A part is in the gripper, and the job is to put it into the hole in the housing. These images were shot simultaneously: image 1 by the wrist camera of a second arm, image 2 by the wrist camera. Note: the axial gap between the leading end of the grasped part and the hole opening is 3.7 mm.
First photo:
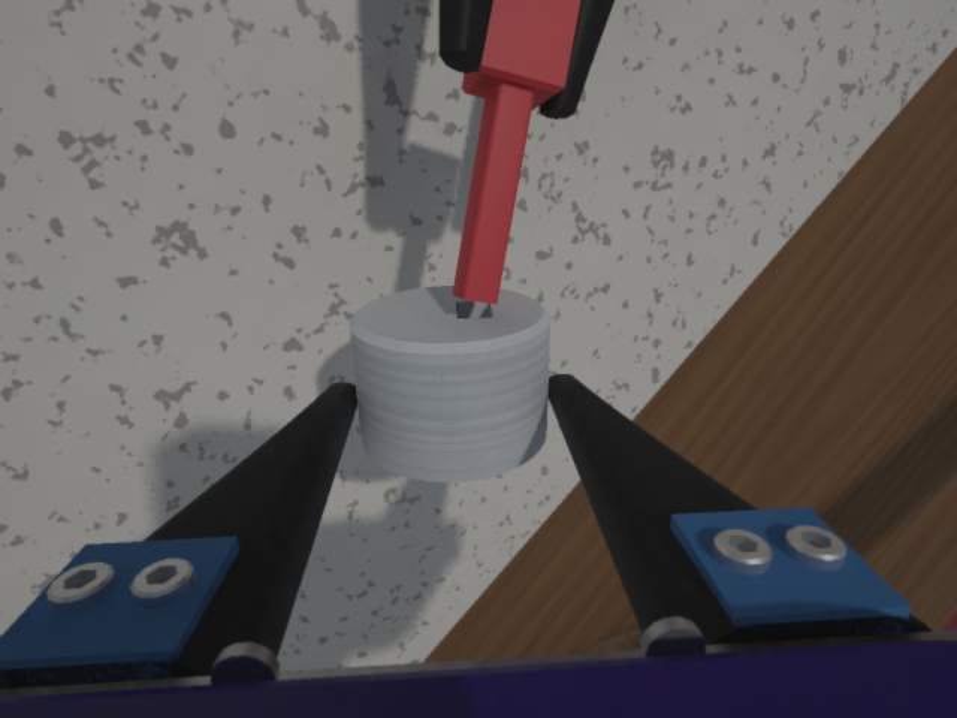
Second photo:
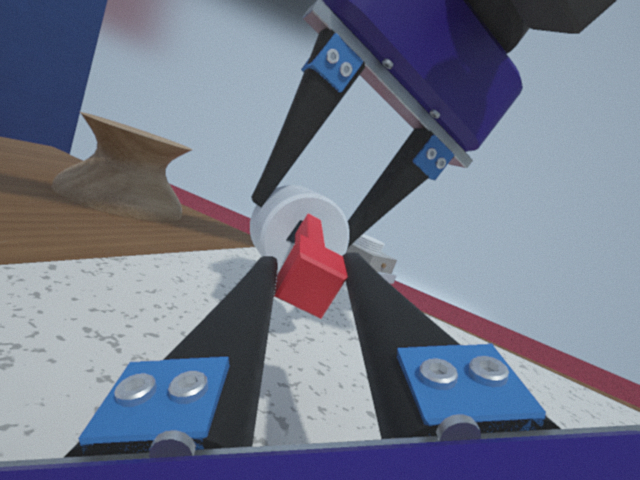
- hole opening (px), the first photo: (474, 309)
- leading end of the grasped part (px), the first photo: (473, 299)
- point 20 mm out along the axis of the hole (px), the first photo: (472, 215)
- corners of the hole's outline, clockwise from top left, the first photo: (455, 302), (489, 300), (494, 317), (456, 319)
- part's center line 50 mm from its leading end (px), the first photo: (517, 44)
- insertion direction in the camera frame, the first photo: [0.02, 0.93, 0.37]
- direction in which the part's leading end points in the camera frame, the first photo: [-0.17, 0.98, 0.14]
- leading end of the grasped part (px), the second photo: (308, 227)
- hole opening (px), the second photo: (299, 234)
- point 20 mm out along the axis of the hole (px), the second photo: (313, 246)
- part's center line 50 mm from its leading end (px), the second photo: (310, 275)
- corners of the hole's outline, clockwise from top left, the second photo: (300, 218), (313, 227), (297, 249), (284, 240)
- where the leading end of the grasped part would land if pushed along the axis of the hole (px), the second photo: (305, 225)
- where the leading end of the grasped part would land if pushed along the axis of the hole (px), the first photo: (474, 316)
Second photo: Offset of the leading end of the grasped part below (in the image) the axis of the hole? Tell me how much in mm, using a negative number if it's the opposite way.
-3.8
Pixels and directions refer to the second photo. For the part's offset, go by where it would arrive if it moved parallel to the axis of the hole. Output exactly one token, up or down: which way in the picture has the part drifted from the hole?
up
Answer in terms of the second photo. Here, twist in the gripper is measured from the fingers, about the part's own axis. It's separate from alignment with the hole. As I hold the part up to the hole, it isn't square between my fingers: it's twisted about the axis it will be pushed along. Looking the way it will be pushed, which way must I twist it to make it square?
Counterclockwise
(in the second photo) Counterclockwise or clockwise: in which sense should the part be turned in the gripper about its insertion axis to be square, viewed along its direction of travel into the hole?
Counterclockwise
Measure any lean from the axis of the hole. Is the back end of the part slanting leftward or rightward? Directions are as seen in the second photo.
It slants leftward.
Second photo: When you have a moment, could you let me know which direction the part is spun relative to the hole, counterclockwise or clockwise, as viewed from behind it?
Counterclockwise
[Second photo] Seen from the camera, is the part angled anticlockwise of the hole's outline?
Yes
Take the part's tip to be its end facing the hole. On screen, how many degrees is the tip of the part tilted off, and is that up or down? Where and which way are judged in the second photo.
3°, up
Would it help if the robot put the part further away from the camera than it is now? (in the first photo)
Yes
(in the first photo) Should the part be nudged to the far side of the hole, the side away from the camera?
Yes
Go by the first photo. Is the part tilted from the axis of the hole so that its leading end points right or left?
left
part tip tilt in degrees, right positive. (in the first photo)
-11
